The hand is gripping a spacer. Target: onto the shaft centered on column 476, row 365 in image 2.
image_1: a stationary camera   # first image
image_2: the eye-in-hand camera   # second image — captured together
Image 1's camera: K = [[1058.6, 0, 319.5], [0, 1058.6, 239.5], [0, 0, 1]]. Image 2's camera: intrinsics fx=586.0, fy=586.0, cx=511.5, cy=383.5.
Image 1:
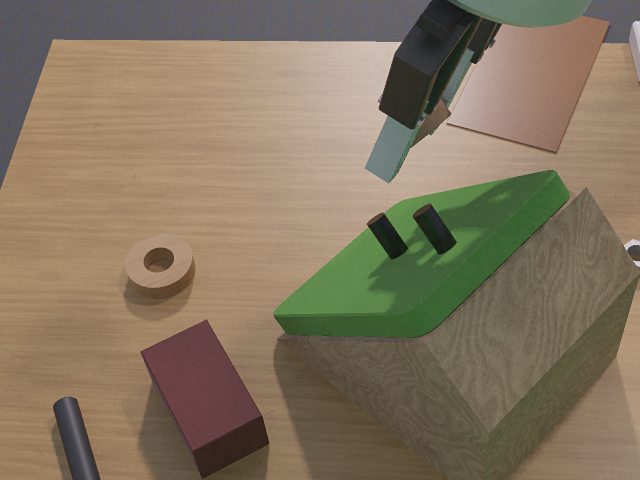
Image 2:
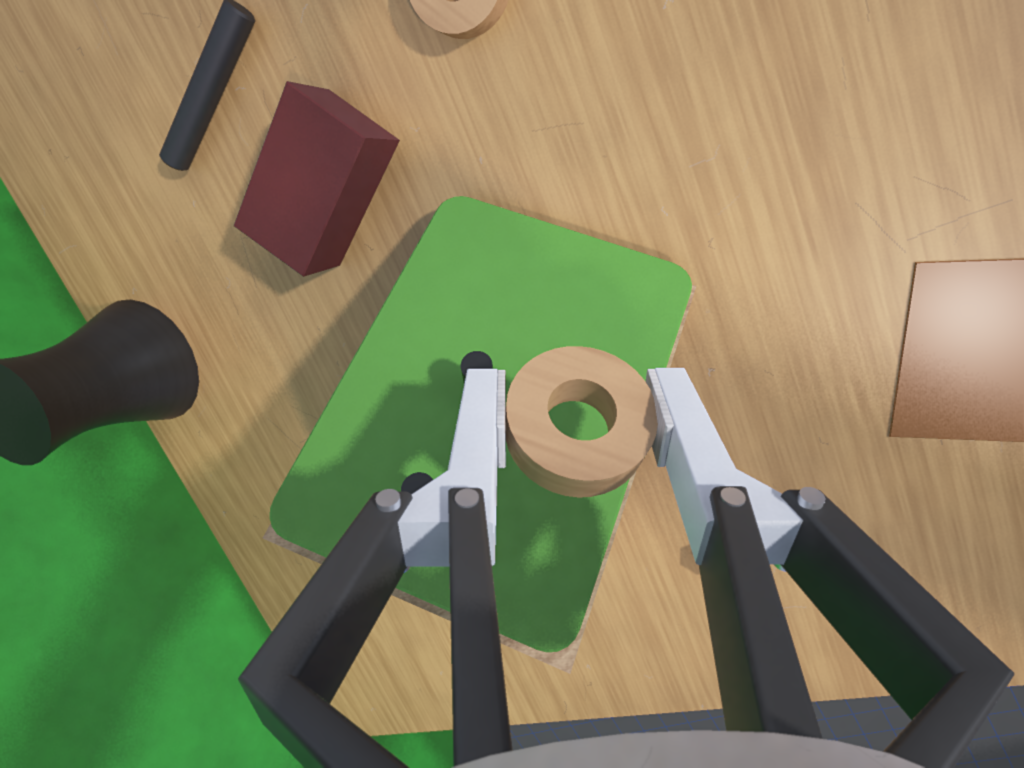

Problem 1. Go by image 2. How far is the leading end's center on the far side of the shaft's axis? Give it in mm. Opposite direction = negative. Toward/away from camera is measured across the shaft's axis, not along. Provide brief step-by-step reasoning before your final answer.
Image 2: leading end at (575, 429), shaft at (476, 365)
Image 1: leading end at (420, 138), shaft at (375, 218)
Let g be the gap along the axis, d the offset away from image 2's camera, and s the offset to the right in image 2
s ≈ 28.2 mm
In image 2 it looks -19.7 mm out along the axis: 0.43 g + 0.89 d - 0.17 s = -19.7
In image 1 it looks 18.9 mm out along the axis: 0.97 g + 0.16 d + 0.17 s = 18.9
Solving: g = 18.8 mm, d = -25.8 mm
=> -25.8
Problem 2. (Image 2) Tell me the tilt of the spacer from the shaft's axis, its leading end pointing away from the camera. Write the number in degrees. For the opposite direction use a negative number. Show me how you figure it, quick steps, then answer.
If it were straight, the spacer would be seen about 20° from end-on
It's seen about 28° from end-on
Its tail end leans 28 - 20 = 8° away from the camera, so its leading end points towards the camera
=> -8
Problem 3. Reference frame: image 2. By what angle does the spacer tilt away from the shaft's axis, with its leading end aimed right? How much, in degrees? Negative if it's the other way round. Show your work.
Leading end at (575, 429)
10 mm back along its center line: (581, 411)
If it were straight, that would be at (579, 416)
The difference has a component of 2.3 px right
At about 4.14 px/mm, that's 2.3 / 4.14 = 0.6 mm
Its tail end leans asin(0.6 / 10) = 3° that way, so its leading end points left
=> -3
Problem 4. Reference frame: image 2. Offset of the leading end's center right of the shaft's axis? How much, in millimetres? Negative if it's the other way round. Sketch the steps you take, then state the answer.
Leading end at (575, 429), shaft at (476, 365)
Gap along the axis ≈ 18.8 mm
Pushed straight on, it lands at (569, 450)
Its miss has a component of 95.2 px right
Scale that way ≈ 3.38 px/mm
Offset = 95.2 / 3.38 = 28.2 mm
=> 28.2
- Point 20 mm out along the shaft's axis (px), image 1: (351, 184)
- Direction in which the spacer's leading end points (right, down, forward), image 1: [0.62, 0.78, 0.08]
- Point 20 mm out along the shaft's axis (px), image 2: (472, 334)
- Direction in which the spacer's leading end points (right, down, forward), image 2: [-0.06, 0.52, 0.85]
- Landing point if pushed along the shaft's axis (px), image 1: (442, 171)
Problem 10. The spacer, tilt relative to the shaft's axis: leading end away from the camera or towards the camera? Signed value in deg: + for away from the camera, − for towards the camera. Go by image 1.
-8
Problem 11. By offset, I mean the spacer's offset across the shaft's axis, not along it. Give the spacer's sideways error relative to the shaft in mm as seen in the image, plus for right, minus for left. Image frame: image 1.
+38.1 mm
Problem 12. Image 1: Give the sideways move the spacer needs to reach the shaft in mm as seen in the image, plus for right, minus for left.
-38.1 mm
